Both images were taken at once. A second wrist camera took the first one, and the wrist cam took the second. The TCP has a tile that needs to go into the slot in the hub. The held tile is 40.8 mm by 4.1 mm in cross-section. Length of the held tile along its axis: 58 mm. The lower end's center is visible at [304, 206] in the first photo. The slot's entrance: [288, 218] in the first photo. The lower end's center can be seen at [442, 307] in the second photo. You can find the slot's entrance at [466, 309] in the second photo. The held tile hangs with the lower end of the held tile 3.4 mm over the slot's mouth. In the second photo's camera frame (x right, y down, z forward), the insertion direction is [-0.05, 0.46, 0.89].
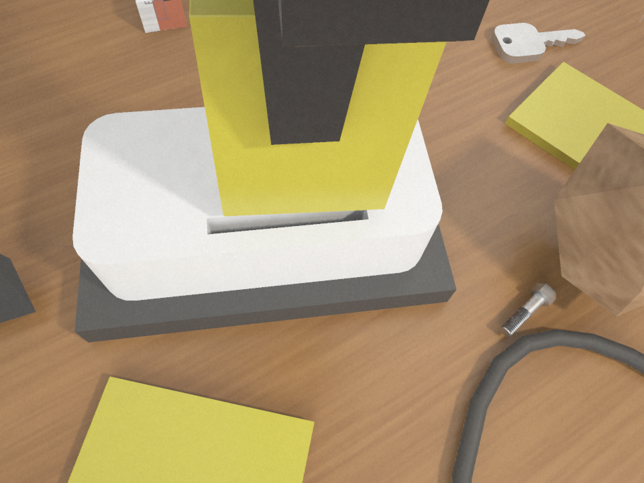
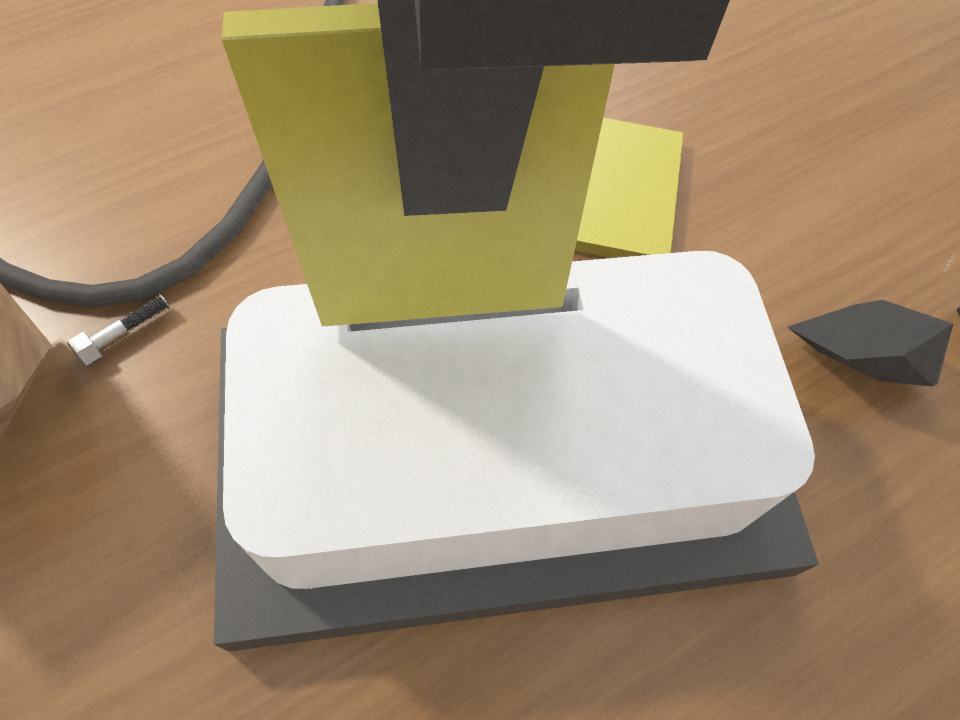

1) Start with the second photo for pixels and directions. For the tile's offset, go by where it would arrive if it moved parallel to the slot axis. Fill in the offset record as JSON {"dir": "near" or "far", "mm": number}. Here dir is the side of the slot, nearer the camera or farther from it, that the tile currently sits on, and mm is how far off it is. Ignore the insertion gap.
{"dir": "near", "mm": 1.9}

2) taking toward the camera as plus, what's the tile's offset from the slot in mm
+1.9 mm

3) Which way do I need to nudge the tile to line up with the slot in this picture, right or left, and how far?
Right, 4.1 mm

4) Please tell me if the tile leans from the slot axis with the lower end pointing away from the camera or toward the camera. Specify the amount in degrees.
0 degrees

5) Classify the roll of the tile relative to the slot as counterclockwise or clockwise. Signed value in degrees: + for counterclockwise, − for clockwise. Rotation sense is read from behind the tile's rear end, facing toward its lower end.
-2

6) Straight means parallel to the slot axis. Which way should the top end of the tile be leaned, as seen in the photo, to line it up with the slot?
Right

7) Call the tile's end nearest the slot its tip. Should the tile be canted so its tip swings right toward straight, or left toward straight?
Left
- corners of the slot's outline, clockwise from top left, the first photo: [206, 218], [365, 203], [368, 219], [207, 234]
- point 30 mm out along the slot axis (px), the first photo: [287, 146]
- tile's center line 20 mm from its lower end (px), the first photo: [309, 158]
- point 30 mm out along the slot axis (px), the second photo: [473, 198]
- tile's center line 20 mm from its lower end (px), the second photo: [438, 236]
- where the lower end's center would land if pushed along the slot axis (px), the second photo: [442, 317]
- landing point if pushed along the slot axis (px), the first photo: [304, 213]

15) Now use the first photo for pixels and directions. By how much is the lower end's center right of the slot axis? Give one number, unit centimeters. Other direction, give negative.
0.42
